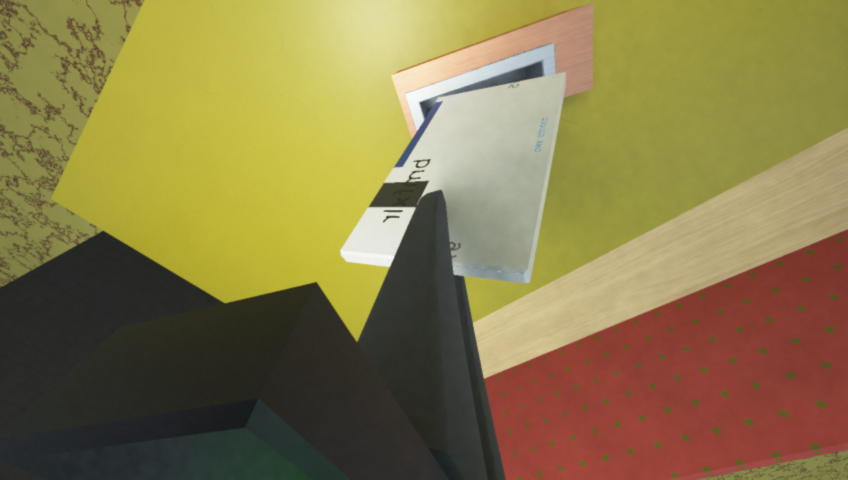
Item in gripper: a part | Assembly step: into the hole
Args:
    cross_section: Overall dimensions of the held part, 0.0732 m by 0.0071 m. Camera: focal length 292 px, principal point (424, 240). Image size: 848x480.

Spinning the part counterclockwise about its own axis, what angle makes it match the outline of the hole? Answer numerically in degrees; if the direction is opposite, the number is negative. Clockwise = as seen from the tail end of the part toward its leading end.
0

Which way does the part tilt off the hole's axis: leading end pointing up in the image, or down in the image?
Up

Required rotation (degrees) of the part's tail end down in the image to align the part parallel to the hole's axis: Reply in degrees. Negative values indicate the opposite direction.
-20

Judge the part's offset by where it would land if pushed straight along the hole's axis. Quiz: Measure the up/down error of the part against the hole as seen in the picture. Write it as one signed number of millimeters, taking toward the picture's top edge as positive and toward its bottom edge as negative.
+2.3 mm

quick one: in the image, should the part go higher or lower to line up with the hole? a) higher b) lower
b

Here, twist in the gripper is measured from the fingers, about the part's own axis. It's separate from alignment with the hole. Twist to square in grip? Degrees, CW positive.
-3°

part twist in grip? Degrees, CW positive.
+3°
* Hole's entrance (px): (480, 92)
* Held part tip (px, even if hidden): (496, 91)
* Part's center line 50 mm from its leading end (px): (474, 141)
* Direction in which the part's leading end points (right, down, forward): [0.35, -0.77, 0.54]
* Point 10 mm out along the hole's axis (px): (482, 94)
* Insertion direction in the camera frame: [0.03, -0.55, 0.84]
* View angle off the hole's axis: 10°

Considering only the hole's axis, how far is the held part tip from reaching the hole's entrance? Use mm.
Can't tell exactly from nearly end-on: roughly 3 to 25 mm. A side view would help.
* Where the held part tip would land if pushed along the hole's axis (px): (492, 88)
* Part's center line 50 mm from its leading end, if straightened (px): (517, 105)
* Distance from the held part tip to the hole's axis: 7.6 mm
